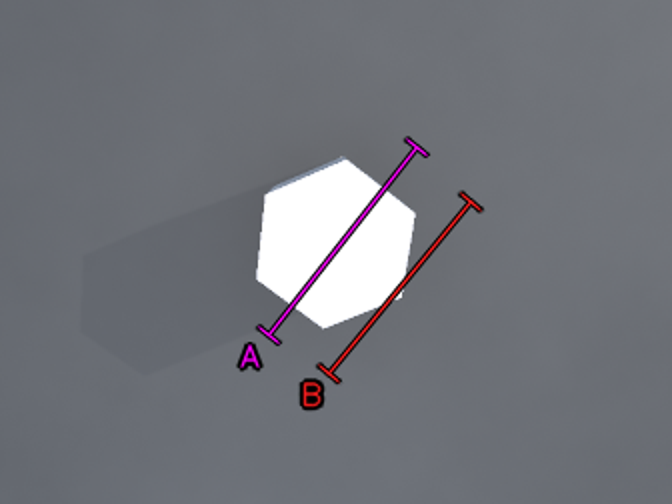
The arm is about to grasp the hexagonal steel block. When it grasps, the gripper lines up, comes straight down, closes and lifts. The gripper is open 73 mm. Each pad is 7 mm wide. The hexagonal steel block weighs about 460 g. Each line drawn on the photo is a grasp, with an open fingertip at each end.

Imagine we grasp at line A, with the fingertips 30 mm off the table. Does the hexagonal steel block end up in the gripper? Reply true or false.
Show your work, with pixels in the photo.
Open fingertips: (268, 335) and (416, 147)
Way in: clear.
The fingers overlap it by 4 mm from their tips.
Width at the pads: 44 mm
Once gripped, the pads press on it head-on.
Weight: about 460 g
Center of mass: (333, 238), 1 mm horizontally from the middle of where it's gripped
The pads can hold that.
Answer: true
